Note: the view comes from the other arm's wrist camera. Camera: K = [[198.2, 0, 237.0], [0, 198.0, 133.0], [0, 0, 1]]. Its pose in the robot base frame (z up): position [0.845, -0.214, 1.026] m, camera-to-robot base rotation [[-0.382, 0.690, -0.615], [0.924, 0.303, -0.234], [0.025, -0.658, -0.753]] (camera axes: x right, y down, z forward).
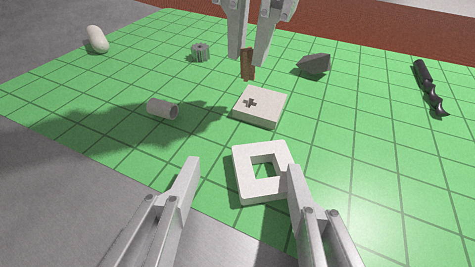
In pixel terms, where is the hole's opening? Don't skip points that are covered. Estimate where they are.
x=249, y=102
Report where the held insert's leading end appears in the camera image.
x=247, y=78
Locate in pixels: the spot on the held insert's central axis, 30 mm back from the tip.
x=247, y=49
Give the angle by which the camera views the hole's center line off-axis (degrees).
50.2 deg
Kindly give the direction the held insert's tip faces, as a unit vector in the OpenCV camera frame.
[0.04, 0.74, 0.67]
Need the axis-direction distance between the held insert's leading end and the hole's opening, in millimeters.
29 mm
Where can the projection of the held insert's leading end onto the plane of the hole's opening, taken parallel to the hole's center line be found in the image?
x=246, y=100
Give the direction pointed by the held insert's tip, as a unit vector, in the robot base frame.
[0.08, 0.11, -0.99]
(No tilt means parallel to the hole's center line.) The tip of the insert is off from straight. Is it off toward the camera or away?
toward
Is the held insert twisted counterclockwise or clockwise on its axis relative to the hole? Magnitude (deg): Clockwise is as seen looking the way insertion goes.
Unclear from this view: probably between 7.0 deg clockwise and 21.0 deg counterclockwise. A closer look or another angle would help.
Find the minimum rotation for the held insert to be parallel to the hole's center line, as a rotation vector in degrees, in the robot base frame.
[-6, 5, 0]
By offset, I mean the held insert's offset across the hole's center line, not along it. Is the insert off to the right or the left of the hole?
It's off to the left.
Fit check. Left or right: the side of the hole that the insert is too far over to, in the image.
Left
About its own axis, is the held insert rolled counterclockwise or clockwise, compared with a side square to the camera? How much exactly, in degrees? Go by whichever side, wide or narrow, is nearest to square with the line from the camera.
Hard to tell from this view: probably between 35.0 deg clockwise and 6.0 deg clockwise. A closer look or another angle would help.
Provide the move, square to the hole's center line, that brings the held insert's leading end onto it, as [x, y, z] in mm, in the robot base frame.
[2.8, 5.0, 0.0]
